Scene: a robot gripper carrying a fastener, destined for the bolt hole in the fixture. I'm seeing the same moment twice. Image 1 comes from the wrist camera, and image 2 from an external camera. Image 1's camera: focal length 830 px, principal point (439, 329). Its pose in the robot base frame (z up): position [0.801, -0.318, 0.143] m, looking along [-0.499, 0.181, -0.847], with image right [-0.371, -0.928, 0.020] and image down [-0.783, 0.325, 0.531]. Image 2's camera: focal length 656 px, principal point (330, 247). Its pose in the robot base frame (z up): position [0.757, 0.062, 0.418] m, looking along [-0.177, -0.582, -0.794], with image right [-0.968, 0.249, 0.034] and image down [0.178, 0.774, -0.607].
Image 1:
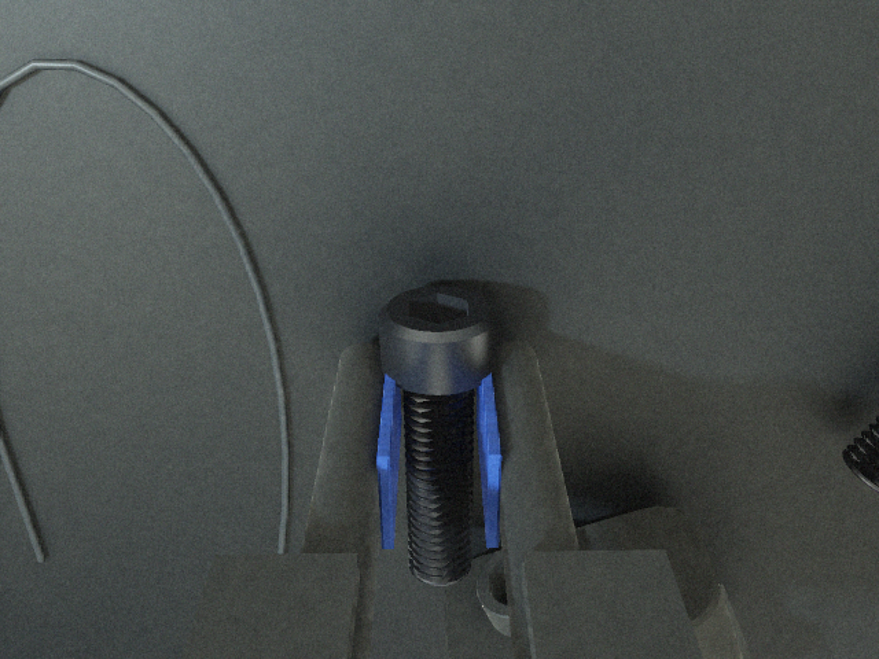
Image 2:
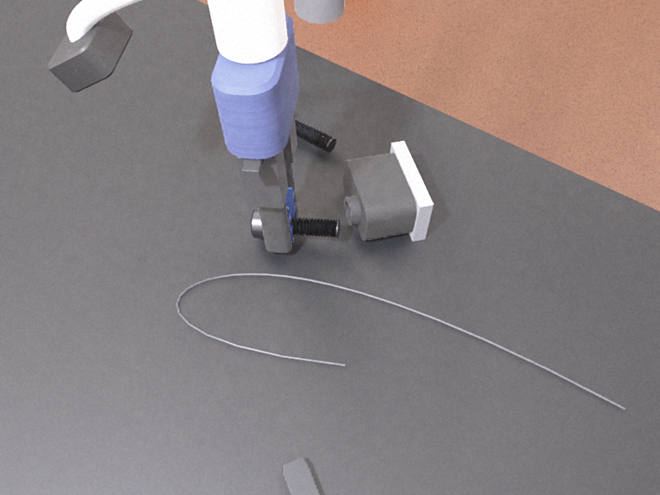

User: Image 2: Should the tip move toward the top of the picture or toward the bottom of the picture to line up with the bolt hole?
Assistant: up

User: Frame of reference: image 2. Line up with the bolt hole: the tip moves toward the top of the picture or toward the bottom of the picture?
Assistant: up

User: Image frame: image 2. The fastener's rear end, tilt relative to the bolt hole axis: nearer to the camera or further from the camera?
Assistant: further

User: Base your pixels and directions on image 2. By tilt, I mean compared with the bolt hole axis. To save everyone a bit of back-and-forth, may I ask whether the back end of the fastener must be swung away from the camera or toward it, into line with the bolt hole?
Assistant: Toward

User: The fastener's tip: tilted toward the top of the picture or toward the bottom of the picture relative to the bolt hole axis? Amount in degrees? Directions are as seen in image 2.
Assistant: down, 14°

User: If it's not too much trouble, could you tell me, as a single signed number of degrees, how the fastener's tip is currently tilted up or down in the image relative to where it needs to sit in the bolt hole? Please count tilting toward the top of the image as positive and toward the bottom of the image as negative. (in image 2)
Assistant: -14°

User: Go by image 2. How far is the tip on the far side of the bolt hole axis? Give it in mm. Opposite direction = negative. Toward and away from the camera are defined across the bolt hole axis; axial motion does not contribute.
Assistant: -10.6

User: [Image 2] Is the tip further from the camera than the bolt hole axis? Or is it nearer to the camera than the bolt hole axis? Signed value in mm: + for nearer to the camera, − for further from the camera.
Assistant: 10.6
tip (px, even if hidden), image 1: (440, 564)
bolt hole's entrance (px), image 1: (520, 576)
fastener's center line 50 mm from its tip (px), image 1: (438, 394)
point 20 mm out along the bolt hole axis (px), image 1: (493, 524)
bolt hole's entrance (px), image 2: (347, 211)
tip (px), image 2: (338, 228)
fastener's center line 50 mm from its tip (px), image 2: (278, 224)
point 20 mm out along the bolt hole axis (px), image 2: (324, 215)
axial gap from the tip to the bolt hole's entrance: 12.2 mm
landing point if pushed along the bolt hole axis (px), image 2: (353, 226)
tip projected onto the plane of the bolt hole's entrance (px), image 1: (458, 595)
